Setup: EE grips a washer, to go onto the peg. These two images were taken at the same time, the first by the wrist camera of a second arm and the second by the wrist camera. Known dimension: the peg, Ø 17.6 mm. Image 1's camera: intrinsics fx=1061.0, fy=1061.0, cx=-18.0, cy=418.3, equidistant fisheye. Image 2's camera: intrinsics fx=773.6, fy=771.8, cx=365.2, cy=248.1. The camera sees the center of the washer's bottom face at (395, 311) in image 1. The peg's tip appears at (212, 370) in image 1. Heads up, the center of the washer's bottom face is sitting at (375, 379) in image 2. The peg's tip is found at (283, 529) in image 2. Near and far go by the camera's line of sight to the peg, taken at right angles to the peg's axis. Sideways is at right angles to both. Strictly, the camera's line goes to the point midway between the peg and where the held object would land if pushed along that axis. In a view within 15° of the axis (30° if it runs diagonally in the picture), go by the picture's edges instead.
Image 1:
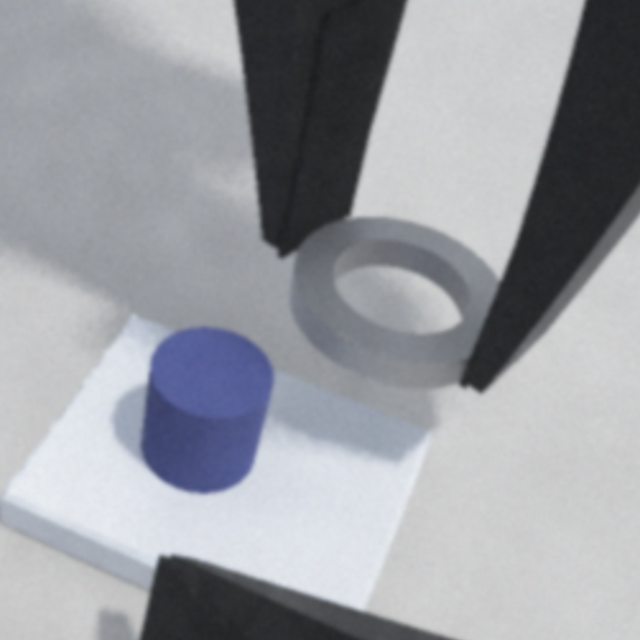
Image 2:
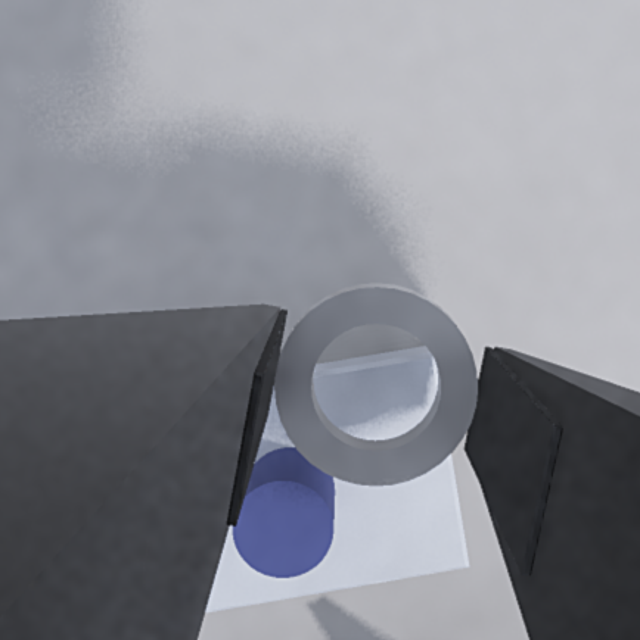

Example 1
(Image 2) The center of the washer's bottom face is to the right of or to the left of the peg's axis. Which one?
right

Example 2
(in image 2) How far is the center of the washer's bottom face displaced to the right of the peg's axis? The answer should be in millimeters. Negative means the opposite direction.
14.3

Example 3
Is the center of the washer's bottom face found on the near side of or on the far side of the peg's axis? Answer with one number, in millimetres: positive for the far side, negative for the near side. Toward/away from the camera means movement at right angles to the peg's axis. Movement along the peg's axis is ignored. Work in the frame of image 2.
-27.8
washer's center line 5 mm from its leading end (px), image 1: (402, 285)
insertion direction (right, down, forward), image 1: [0.04, 0.66, 0.75]
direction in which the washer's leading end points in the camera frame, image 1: [0.05, 0.67, 0.74]
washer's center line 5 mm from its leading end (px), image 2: (376, 387)
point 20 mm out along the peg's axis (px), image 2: (272, 591)
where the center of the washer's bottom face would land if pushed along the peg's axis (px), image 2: (375, 377)
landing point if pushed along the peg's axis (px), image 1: (392, 319)

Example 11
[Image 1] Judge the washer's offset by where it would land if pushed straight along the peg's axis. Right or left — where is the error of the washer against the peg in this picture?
Right
